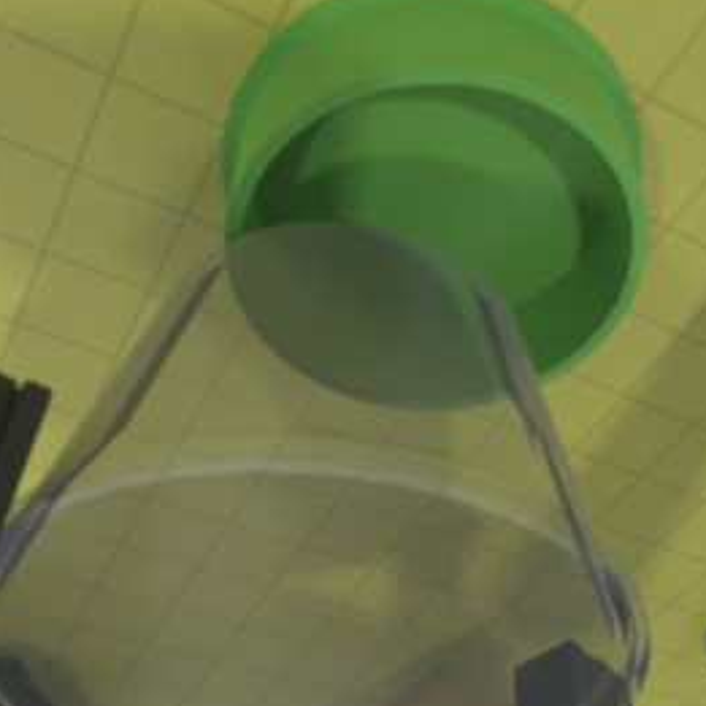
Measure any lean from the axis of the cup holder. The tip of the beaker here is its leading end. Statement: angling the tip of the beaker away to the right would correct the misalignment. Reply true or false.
false
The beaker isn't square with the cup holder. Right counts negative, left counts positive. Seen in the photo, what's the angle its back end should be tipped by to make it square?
-2.9°
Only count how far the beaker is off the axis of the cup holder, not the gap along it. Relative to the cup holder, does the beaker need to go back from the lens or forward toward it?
Forward toward the lens, 8 mm.
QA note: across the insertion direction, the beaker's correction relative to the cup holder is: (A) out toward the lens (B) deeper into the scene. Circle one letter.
A
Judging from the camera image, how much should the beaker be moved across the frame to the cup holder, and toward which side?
10 mm toward the right
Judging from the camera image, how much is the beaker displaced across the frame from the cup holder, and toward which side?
10 mm toward the left
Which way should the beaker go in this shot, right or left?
It should go right.
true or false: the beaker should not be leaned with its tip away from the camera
false
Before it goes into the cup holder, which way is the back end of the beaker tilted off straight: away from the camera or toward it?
The back end is tilted 3.1° away from the camera.
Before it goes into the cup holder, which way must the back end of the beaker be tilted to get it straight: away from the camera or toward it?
The back end must be tilted 3.1° toward the camera.
